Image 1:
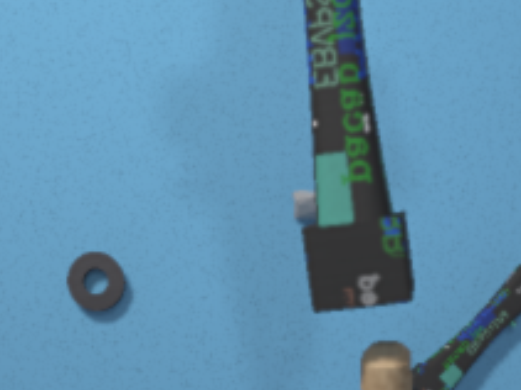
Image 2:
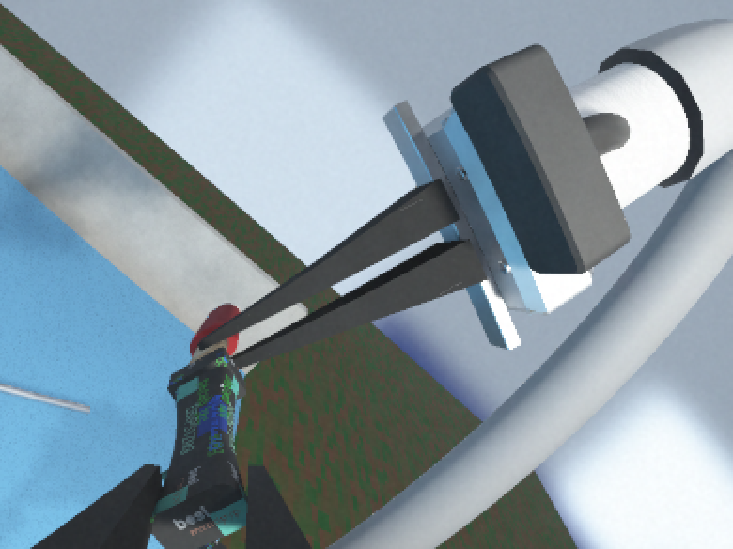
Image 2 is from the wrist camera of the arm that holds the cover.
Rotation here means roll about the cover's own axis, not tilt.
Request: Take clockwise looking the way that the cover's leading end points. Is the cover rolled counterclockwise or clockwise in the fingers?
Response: Counterclockwise
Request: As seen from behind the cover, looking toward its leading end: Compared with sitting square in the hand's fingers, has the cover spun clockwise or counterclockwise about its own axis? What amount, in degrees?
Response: 28.8° counterclockwise
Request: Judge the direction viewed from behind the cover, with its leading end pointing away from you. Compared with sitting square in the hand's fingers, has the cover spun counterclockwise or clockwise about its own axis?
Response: Counterclockwise
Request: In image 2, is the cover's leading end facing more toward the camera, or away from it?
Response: Away
